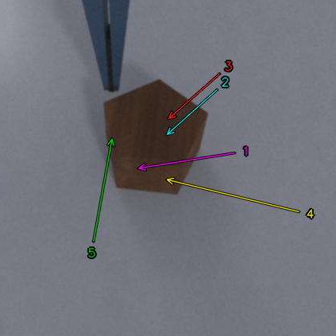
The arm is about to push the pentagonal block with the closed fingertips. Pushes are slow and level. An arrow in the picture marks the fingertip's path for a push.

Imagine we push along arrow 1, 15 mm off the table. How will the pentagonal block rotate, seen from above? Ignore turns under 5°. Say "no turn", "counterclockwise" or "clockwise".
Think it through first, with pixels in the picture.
The push goes from (234, 152) to (139, 168).
In the picture, it goes mostly left.
The center of mass is at (152, 139).
The push's line passes below the center of mass.
Pushing left, below the center of mass, turns it clockwise.
Answer: clockwise
